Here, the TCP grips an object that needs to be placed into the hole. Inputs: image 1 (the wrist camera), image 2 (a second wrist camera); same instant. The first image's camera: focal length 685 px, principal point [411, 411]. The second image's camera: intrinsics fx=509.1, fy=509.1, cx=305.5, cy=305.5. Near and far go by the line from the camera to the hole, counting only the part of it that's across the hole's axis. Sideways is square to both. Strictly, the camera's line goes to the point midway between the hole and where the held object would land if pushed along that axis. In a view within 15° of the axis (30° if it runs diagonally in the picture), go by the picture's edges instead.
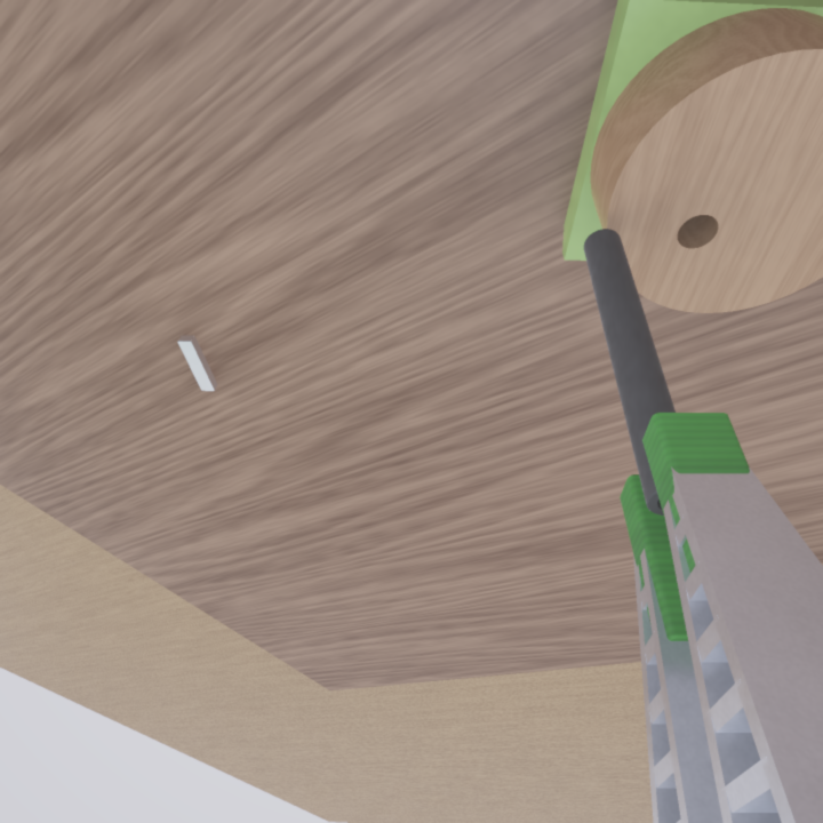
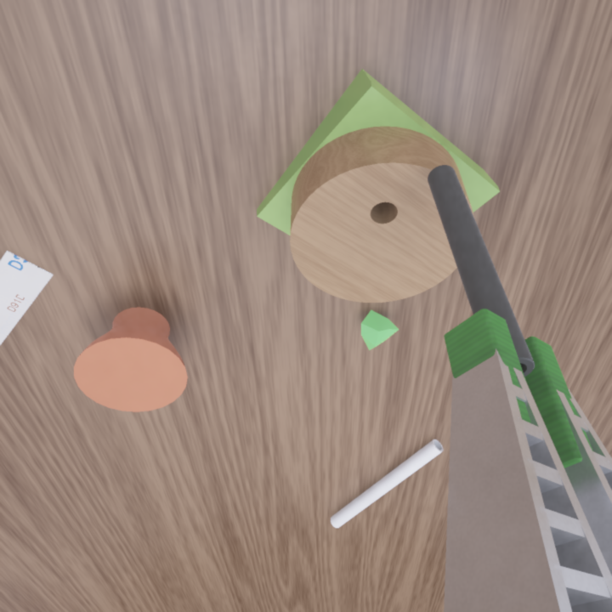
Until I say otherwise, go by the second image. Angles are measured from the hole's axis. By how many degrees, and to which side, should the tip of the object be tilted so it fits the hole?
2° to the right

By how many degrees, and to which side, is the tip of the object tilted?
2° to the left

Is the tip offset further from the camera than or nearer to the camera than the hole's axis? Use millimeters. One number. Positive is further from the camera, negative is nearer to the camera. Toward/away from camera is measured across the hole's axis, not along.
-17

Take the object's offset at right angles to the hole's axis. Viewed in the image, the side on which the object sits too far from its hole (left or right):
Right

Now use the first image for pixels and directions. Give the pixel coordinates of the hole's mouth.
[697, 231]

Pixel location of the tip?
[602, 244]

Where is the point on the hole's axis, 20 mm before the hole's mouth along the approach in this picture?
[717, 272]

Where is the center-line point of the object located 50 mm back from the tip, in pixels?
[634, 359]

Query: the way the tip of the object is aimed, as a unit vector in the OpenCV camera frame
[0.03, -0.73, 0.68]

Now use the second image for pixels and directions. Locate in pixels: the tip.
[441, 177]

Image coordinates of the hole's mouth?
[383, 213]

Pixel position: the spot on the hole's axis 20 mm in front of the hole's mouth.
[388, 243]

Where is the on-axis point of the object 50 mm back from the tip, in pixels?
[474, 263]

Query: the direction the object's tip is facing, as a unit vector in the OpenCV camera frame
[-0.04, -0.74, 0.67]

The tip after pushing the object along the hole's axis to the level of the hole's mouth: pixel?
[437, 164]

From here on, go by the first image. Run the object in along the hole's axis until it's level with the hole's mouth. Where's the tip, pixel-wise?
[597, 228]

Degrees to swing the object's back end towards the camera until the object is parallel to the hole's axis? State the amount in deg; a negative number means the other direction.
-2

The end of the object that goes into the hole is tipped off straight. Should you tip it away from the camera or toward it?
toward
